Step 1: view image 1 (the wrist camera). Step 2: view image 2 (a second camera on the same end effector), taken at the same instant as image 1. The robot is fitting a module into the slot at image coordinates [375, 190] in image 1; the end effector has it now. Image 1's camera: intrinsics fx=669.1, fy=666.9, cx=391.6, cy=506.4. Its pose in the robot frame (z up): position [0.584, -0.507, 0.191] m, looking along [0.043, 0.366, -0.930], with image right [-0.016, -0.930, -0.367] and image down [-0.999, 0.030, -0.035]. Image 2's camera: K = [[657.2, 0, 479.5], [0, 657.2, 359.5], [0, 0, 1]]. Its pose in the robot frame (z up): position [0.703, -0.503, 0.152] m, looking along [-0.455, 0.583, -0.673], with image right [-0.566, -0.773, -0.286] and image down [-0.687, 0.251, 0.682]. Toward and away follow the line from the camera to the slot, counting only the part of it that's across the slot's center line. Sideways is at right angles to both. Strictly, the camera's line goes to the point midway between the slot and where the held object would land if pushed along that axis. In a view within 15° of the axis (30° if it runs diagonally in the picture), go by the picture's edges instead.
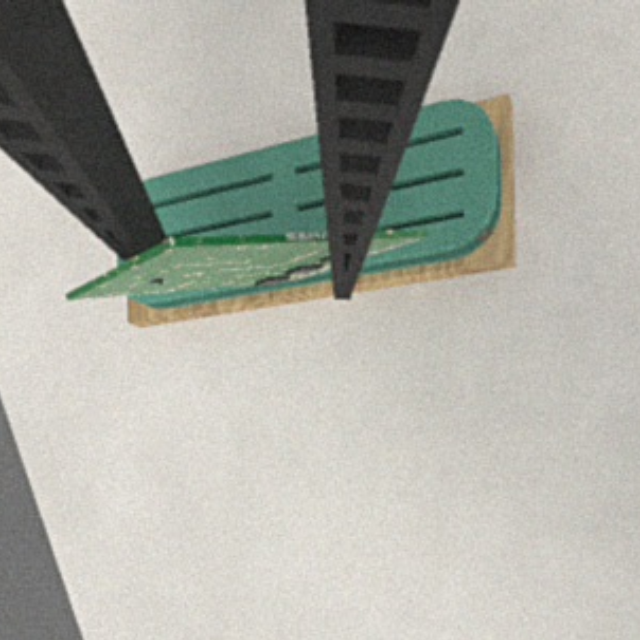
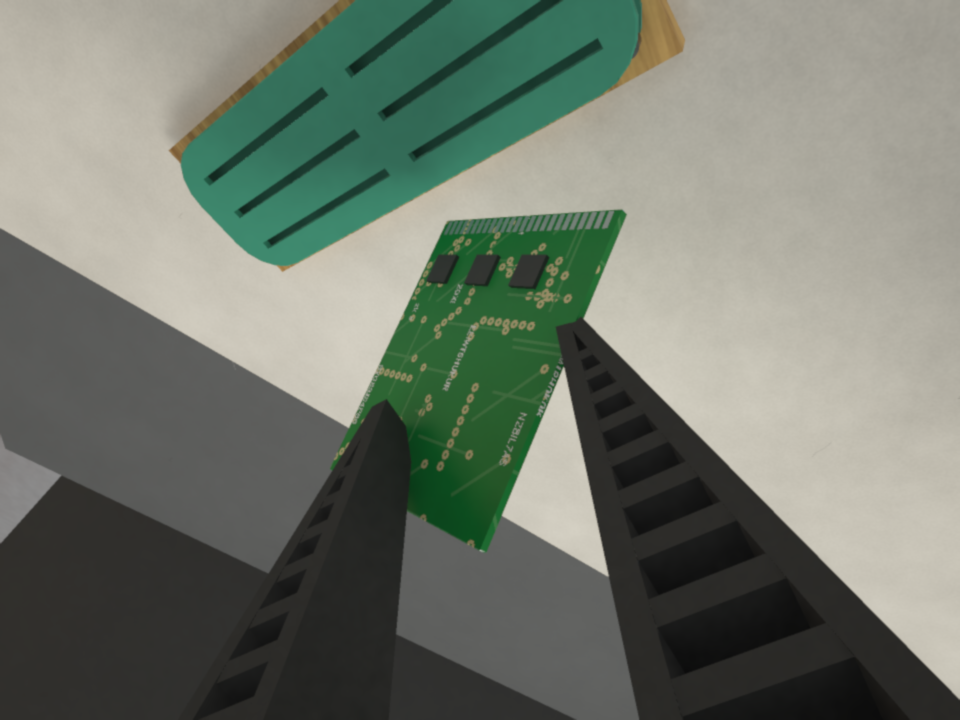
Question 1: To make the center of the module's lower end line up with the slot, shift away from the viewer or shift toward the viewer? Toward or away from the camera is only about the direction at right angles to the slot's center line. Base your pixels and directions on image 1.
Away
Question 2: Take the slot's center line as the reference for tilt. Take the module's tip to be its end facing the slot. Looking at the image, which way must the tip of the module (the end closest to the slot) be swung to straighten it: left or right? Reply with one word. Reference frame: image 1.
left
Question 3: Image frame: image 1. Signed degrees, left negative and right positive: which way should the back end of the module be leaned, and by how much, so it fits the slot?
+32°
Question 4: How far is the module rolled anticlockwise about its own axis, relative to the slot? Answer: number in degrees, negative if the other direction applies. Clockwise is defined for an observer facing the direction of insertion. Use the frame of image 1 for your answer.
-1
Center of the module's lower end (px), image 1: (353, 257)
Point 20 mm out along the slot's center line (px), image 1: (345, 154)
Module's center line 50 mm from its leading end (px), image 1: (175, 269)
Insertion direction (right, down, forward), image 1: [0.37, 0.03, 0.93]
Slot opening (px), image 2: (465, 59)
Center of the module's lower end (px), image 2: (524, 217)
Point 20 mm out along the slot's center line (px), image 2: (433, 98)
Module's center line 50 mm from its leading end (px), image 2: (425, 438)
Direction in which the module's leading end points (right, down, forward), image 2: [0.40, -0.90, 0.18]
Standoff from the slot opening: 22 mm
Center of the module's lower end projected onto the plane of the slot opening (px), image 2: (547, 165)
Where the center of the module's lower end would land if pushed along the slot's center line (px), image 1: (386, 287)
